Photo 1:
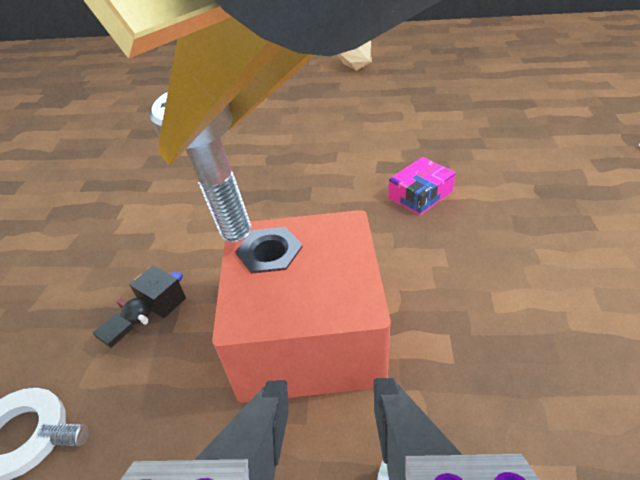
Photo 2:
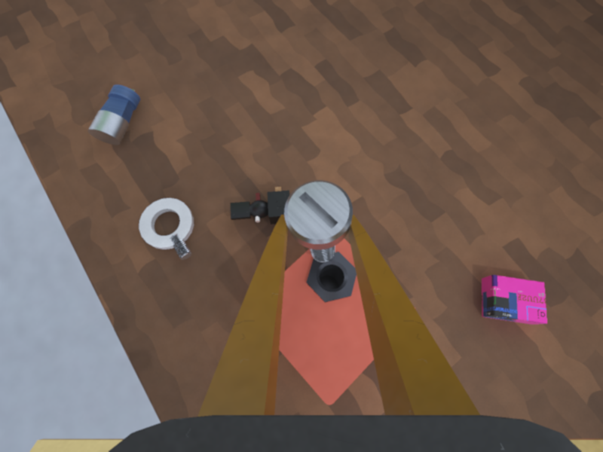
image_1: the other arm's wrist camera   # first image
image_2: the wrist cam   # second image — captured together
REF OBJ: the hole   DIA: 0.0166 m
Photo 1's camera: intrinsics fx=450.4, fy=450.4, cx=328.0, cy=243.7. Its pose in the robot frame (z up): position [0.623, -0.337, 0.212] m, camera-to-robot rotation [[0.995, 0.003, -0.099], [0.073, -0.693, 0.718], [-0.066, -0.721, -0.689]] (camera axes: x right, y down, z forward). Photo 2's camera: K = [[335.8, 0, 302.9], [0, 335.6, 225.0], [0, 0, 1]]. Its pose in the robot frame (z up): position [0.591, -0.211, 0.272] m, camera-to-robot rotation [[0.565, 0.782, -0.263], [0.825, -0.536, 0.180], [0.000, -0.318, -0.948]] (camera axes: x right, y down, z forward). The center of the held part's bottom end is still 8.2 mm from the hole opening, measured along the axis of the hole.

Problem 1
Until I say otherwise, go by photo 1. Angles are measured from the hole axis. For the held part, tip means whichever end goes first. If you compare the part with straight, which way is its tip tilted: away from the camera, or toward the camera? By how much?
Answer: Away from the camera, 2.9 degrees
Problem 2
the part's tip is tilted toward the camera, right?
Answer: no
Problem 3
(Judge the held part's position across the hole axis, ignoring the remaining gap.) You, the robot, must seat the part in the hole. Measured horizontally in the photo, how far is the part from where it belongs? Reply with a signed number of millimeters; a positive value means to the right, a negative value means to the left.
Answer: -13.8 mm
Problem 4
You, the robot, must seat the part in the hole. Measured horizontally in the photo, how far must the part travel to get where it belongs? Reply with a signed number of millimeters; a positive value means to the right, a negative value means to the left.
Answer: +13.8 mm
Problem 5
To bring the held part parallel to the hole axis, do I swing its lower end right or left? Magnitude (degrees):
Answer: left, 3.8°
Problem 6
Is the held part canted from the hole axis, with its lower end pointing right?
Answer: yes
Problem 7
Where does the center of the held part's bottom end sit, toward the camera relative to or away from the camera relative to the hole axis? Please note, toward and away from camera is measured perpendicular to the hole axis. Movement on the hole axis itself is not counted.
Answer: away
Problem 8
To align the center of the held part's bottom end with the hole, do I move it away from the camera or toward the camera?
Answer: toward
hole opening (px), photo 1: (268, 247)
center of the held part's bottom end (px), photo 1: (236, 231)
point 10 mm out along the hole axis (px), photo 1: (265, 233)
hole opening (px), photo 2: (332, 276)
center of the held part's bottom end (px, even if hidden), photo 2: (322, 250)
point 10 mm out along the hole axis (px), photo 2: (333, 273)
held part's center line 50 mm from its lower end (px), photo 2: (320, 226)
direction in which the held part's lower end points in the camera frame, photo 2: [0.08, 0.31, 0.95]
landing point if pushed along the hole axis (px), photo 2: (322, 253)
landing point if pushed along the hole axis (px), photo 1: (239, 243)
